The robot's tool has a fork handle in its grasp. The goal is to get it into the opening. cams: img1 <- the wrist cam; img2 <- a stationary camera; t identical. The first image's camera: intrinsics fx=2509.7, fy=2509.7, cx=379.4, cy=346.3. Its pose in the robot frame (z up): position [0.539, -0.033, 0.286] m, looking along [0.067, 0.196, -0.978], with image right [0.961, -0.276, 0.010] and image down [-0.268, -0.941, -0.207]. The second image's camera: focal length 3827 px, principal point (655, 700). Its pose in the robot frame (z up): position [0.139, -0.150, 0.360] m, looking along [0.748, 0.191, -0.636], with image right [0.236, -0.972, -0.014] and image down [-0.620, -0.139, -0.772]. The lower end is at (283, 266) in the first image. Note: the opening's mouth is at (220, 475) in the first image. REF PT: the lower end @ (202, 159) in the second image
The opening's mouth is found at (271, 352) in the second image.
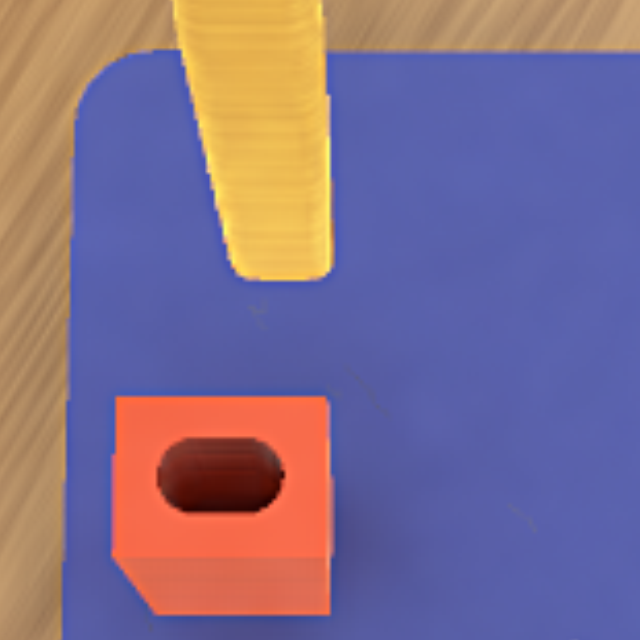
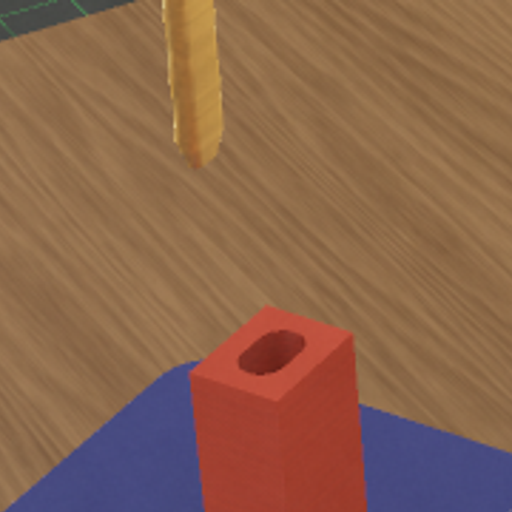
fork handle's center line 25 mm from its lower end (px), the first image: (272, 185)
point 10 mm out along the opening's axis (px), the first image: (214, 456)
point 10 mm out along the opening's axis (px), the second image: (265, 289)
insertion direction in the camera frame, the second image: [0.01, 0.77, 0.64]
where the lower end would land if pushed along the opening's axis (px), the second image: (217, 304)
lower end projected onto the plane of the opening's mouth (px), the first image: (290, 328)
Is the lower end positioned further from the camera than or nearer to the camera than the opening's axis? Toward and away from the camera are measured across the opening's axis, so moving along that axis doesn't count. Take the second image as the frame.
further
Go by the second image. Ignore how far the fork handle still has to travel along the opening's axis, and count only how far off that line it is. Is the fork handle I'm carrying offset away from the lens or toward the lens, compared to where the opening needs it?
It's offset away from the lens.
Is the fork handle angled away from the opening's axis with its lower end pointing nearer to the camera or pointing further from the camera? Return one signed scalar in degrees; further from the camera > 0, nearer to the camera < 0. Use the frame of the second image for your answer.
1
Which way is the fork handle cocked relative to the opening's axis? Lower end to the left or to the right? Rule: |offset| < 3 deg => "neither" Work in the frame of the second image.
neither
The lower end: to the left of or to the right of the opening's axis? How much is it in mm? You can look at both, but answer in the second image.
7 mm left
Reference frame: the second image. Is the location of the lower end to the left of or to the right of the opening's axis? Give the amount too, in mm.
7 mm left
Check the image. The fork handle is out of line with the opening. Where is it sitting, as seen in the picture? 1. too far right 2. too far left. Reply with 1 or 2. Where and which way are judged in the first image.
1
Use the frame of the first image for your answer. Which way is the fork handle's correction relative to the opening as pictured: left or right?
Left
